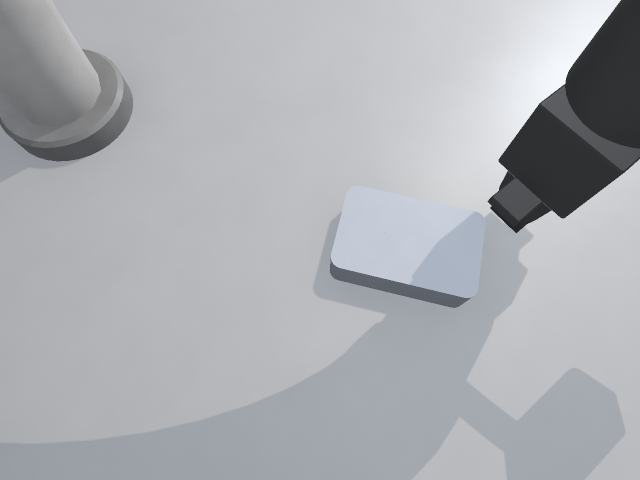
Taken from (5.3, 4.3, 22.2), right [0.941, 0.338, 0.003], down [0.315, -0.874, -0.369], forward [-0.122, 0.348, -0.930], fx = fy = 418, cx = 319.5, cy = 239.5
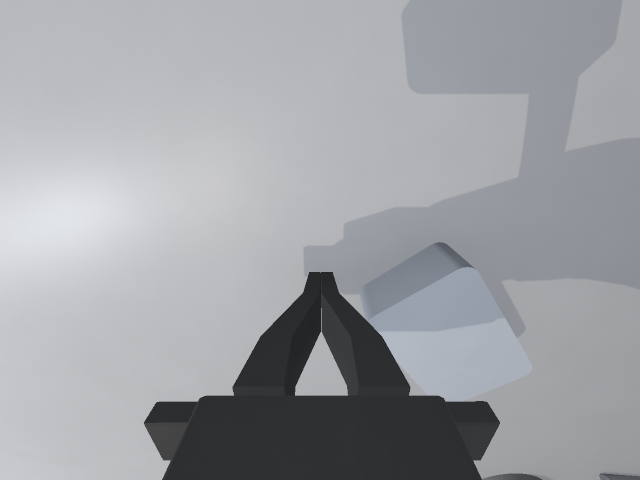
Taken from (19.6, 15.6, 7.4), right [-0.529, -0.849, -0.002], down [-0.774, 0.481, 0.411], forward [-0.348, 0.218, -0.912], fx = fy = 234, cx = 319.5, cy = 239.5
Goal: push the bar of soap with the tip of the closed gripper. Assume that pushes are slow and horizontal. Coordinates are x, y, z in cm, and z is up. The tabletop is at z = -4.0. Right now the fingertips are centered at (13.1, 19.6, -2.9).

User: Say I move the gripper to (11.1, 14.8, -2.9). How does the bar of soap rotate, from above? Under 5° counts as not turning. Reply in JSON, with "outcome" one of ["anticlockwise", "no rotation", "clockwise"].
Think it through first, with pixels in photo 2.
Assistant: The push goes from (321, 290) to (420, 277).
In photo 2, it goes mostly right.
The center of mass is at (442, 329).
The push's line passes above the center of mass.
Pushing right, above the center of mass, turns it clockwise.
Answer: {"outcome": "clockwise"}
